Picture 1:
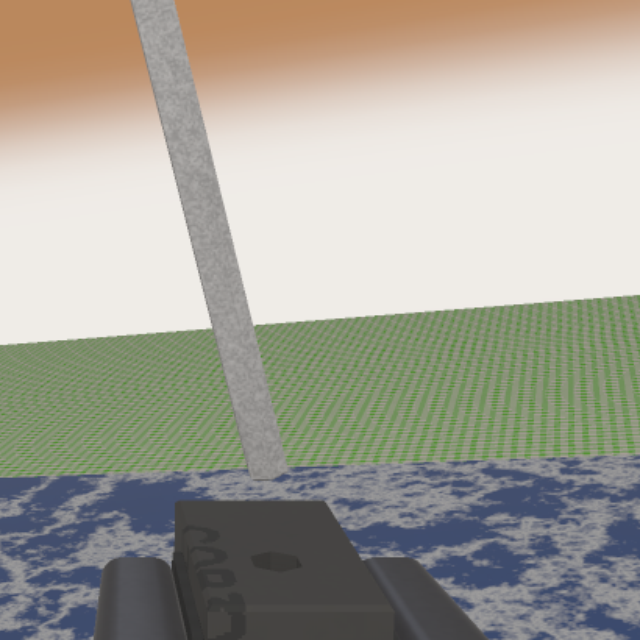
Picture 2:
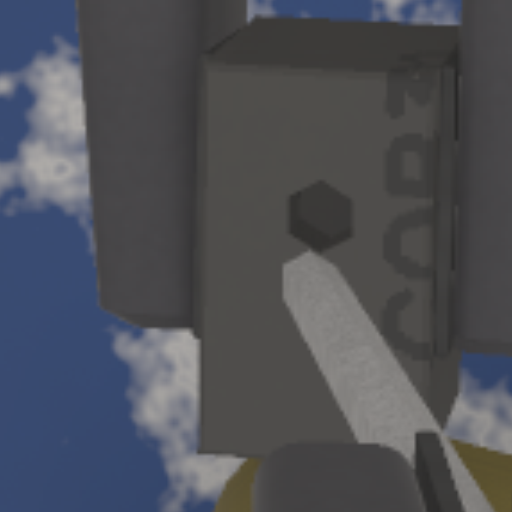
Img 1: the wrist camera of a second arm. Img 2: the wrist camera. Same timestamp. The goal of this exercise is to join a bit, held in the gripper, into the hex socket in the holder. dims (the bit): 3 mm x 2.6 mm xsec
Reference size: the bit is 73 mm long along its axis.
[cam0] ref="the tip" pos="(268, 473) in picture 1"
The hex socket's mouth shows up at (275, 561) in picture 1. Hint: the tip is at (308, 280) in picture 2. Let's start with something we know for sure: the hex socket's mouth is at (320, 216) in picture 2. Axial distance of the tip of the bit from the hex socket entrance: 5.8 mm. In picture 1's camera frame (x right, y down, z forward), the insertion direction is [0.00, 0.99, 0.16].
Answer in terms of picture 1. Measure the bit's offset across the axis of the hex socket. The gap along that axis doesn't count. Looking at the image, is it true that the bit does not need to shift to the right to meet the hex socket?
No

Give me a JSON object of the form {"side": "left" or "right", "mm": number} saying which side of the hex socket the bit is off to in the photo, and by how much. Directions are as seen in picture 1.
{"side": "left", "mm": 1}

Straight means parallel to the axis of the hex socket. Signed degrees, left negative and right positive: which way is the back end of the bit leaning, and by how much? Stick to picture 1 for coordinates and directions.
-14°

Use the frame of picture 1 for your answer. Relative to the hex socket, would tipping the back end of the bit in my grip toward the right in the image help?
Yes

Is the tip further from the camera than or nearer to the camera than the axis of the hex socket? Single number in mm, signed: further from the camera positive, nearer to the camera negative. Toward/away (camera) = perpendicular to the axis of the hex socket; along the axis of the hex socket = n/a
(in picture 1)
2

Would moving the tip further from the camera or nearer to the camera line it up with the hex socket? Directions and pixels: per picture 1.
nearer

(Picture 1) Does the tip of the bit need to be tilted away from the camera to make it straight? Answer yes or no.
no

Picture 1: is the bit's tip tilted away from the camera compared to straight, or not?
yes
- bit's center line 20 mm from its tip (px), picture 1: (202, 204)
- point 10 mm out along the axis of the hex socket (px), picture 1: (280, 423)
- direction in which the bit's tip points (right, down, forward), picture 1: [0.26, 0.94, 0.22]
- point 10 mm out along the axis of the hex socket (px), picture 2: (288, 262)
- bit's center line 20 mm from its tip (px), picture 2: (359, 366)
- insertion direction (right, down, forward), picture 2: [0.25, -0.07, 0.97]
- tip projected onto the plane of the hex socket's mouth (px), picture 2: (326, 253)
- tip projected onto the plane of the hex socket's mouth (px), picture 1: (266, 551)
